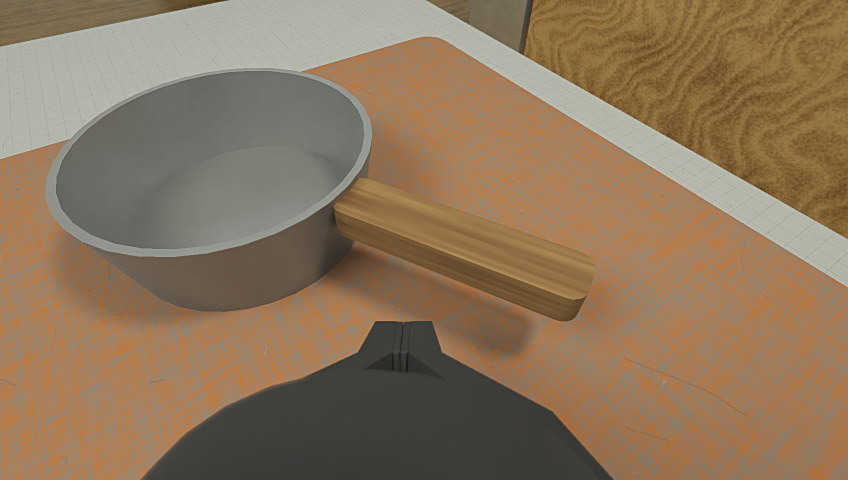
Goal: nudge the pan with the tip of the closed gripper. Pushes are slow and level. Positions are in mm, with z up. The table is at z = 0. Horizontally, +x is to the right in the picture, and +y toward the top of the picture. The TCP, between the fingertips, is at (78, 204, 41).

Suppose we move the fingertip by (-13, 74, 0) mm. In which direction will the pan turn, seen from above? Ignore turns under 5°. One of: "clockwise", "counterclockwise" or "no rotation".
counterclockwise
